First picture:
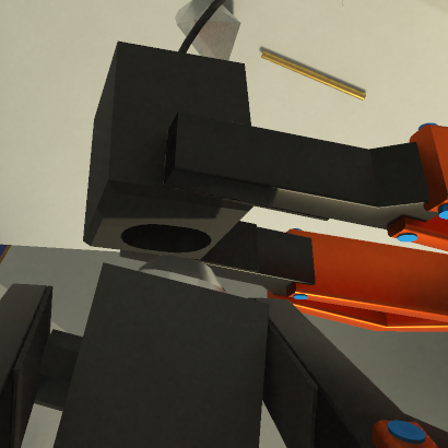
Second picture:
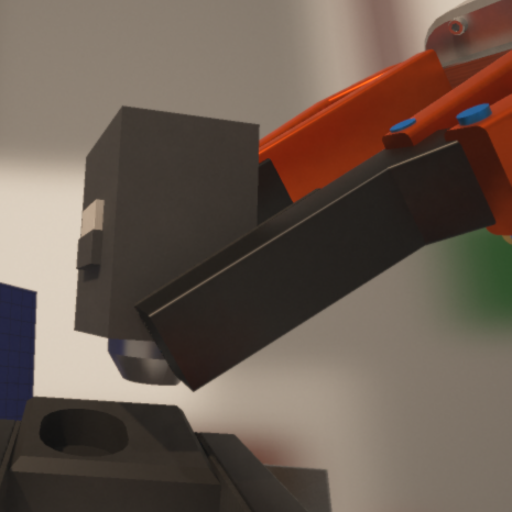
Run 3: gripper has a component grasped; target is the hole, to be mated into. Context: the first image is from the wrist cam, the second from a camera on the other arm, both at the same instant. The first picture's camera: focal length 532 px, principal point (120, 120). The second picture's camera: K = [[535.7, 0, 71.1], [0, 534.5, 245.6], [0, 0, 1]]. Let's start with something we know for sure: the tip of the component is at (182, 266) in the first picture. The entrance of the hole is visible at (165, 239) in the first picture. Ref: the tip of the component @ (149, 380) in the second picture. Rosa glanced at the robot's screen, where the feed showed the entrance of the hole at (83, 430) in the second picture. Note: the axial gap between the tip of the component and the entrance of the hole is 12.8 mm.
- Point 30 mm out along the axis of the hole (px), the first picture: (165, 348)
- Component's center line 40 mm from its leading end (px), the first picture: (151, 443)
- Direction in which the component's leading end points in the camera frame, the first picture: [0.23, -0.78, 0.58]
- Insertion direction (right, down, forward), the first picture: [0.05, -0.83, 0.56]
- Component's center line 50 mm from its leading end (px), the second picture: (160, 169)
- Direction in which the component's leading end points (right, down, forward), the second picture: [-0.07, 0.99, -0.13]
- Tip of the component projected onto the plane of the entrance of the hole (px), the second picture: (145, 434)
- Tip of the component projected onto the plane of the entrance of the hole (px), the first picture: (182, 220)
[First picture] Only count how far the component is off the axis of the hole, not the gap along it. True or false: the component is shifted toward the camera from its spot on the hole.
True
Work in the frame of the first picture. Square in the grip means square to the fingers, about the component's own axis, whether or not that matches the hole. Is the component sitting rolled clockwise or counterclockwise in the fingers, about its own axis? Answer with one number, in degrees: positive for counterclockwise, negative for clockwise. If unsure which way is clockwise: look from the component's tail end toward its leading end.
-0.2
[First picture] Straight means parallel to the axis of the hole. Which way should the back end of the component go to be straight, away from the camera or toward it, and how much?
Away from the camera, 3.8 degrees.
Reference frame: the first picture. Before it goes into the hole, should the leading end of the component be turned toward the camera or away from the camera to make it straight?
toward
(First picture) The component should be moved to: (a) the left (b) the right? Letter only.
a
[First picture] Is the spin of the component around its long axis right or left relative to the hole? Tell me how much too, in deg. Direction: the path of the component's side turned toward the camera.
Left, 9.7 degrees
